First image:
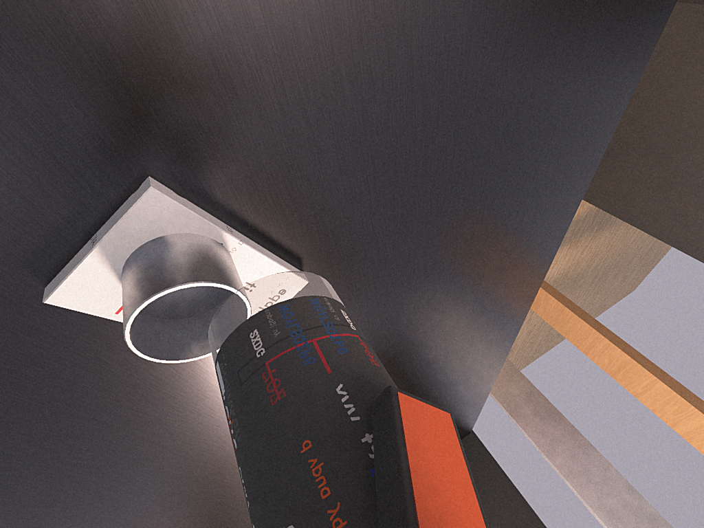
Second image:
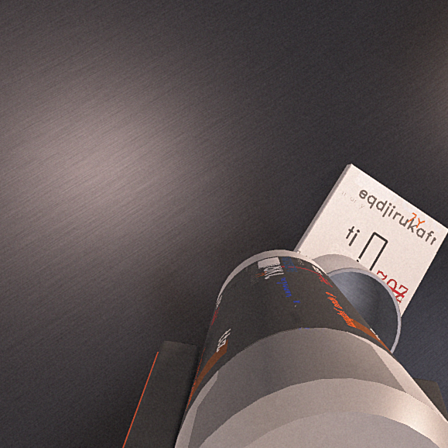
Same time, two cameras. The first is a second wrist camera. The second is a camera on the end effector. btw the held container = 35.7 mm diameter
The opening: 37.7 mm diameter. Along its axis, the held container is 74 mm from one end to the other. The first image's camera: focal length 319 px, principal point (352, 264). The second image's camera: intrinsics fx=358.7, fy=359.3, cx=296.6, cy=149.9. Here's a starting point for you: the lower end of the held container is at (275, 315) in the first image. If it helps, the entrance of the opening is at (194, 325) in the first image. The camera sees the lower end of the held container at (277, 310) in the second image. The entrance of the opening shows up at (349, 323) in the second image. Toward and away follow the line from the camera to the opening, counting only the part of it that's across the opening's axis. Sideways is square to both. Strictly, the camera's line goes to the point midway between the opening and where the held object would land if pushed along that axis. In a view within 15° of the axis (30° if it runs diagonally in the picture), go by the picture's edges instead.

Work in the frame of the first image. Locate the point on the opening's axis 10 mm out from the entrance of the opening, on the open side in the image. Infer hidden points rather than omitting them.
(199, 347)
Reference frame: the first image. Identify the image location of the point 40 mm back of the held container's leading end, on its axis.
(337, 457)
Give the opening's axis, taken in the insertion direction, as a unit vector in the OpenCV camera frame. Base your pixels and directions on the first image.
[-0.48, -0.62, 0.63]
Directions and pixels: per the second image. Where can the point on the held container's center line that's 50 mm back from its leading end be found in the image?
(299, 420)
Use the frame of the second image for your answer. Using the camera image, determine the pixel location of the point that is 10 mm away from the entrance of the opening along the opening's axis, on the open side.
(357, 334)
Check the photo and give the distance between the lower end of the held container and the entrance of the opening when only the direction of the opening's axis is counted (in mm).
26.3 mm
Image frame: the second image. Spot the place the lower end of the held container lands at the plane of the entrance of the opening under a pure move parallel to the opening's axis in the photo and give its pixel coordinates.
(272, 286)
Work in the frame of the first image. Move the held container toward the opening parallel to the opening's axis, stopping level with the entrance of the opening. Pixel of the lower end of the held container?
(249, 259)
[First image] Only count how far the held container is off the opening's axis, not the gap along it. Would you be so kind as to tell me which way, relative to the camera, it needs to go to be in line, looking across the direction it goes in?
Away from the camera
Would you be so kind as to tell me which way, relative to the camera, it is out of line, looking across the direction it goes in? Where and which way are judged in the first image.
Toward the camera
